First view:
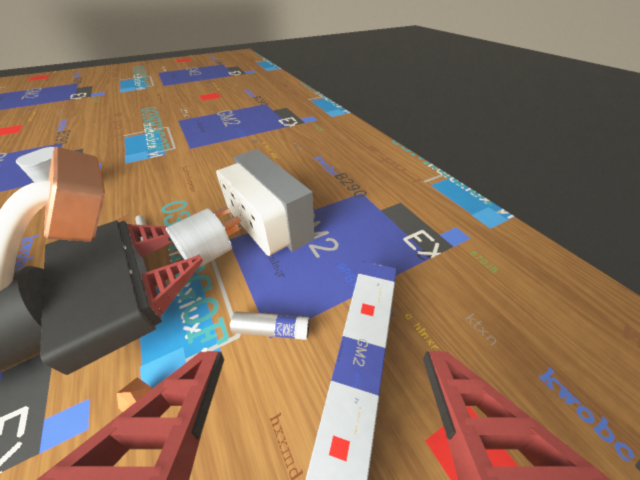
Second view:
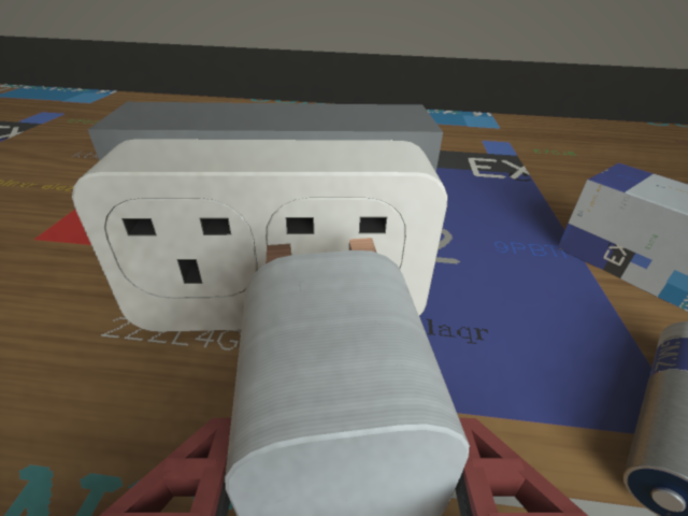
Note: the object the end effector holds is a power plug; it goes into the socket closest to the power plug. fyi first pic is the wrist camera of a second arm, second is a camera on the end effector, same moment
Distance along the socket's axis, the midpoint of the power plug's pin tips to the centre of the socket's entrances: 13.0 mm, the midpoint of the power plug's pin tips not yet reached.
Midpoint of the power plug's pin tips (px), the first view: [236, 220]
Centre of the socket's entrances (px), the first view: [249, 219]
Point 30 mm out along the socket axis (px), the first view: [223, 231]
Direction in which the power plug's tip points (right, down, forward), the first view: [0.74, -0.49, 0.46]
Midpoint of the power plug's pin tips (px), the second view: [321, 273]
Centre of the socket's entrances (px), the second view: [336, 251]
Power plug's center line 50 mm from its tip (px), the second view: [343, 444]
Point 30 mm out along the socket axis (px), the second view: [340, 320]
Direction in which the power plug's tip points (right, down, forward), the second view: [-0.13, -0.60, 0.79]
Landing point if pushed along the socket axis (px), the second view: [321, 246]
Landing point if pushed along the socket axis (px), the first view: [247, 215]
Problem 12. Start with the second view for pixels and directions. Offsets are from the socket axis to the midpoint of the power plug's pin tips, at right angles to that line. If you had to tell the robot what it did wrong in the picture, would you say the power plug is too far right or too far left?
I'd say it's too far left.
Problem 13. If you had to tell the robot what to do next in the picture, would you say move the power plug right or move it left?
I'd say move it right.
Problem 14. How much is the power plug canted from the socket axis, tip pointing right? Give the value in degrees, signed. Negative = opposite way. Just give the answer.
-4
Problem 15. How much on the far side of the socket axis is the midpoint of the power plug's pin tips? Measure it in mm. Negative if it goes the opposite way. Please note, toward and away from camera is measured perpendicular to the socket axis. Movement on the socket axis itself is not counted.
-1.9
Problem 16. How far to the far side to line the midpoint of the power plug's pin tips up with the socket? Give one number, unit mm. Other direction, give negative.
1.9
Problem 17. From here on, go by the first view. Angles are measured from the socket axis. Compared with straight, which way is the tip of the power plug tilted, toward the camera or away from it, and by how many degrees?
Away from the camera, 3°
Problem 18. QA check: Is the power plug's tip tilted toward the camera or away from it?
The tip is tilted 3° away from the camera.
